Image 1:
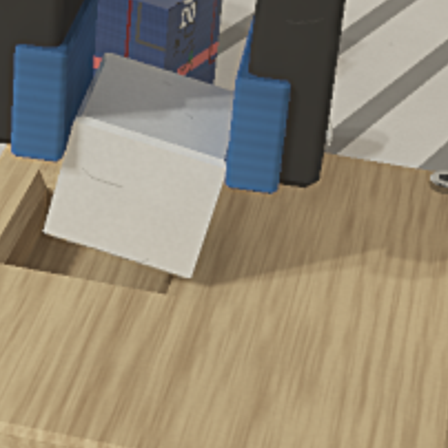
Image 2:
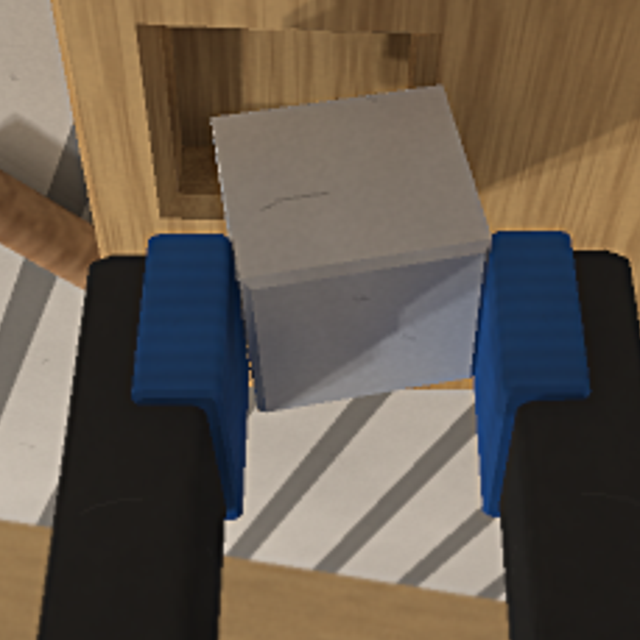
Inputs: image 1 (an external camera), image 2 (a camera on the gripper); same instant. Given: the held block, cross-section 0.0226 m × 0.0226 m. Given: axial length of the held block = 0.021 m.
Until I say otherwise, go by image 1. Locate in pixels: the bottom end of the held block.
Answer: [129, 220]

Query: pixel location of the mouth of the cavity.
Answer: [103, 229]

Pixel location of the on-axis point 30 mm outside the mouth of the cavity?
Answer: [116, 55]

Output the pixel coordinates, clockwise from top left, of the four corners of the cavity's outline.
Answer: [47, 176], [198, 203], [165, 286], [2, 256]

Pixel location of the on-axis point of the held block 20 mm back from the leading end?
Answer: [162, 110]

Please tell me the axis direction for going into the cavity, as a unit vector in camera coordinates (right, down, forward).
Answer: [-0.07, 0.89, 0.46]

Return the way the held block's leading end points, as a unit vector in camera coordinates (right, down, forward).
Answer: [-0.25, 0.85, 0.47]

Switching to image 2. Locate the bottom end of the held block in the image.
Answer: [329, 172]

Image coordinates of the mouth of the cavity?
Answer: [289, 133]

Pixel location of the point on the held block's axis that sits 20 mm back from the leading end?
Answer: [367, 328]

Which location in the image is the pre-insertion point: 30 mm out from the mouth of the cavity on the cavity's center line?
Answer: [282, 377]

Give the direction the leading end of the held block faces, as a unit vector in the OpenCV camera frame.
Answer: [-0.20, -0.81, 0.55]

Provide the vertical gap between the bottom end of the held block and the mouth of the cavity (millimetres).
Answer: 3.6 mm

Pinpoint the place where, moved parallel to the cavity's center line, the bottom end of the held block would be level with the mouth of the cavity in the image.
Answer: [329, 147]

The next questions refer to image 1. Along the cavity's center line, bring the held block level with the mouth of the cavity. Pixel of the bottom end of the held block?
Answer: [127, 240]

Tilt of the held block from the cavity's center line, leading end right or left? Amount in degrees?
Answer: Left, 10 deg

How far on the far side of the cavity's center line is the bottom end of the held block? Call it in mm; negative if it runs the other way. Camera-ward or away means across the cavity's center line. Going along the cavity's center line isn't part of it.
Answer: -2.6

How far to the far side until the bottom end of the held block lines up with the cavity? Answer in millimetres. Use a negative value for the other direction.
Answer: +2.6

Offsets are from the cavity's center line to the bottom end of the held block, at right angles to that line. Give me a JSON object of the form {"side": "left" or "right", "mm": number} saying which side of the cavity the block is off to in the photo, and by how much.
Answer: {"side": "right", "mm": 3.8}

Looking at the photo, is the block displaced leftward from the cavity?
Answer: No

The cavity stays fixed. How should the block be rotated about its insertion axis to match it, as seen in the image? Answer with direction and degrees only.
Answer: clockwise 3 degrees

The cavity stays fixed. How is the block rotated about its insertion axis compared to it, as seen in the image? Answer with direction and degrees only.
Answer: counterclockwise 3 degrees
